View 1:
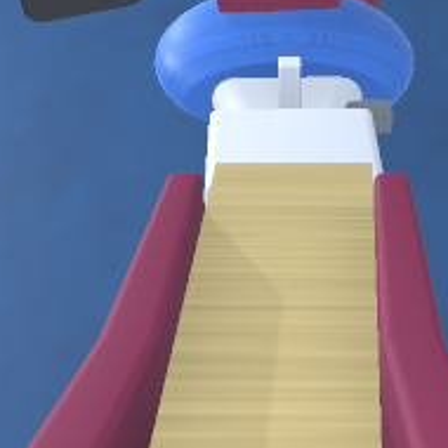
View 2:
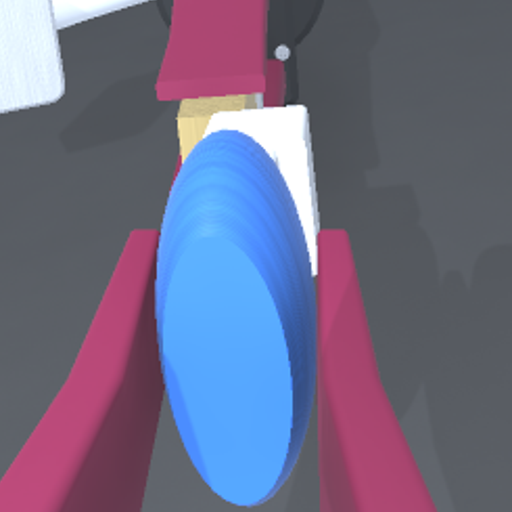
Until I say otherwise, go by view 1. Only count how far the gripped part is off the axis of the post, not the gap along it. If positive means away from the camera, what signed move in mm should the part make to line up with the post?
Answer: -10.2 mm
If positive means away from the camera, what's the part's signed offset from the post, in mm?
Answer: +10.2 mm
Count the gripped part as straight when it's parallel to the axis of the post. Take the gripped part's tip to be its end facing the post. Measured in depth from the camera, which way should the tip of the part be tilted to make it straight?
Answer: Toward the camera
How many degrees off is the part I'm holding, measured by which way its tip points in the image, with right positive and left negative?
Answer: 5°
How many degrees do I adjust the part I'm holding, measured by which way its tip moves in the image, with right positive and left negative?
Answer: -5°
